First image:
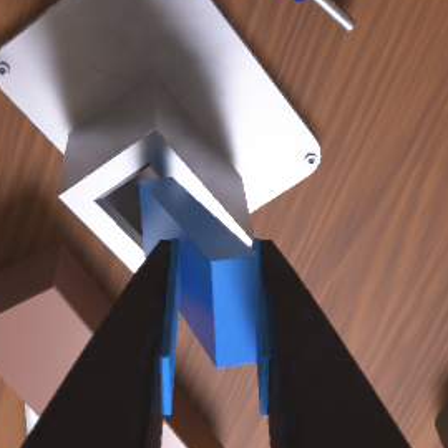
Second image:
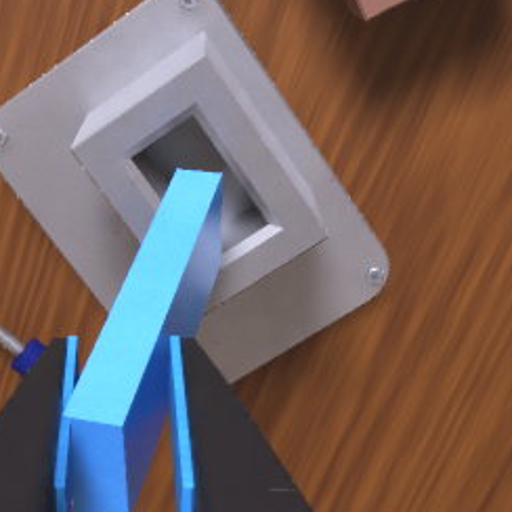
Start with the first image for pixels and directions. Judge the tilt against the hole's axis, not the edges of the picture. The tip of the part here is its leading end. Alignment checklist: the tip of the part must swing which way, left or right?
right
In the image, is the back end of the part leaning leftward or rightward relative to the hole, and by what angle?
Rightward, 12°
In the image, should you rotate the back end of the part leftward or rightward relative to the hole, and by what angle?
Leftward, 12°
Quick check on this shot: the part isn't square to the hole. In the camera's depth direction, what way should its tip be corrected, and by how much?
Toward the camera, 17°
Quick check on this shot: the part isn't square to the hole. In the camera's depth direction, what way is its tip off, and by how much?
Away from the camera, 17°
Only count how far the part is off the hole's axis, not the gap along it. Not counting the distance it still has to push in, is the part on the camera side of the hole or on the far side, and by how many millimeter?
On the camera side, 4 mm.
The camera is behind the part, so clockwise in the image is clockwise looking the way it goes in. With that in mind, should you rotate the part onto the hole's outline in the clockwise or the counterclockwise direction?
Rotate it in the counterclockwise direction.
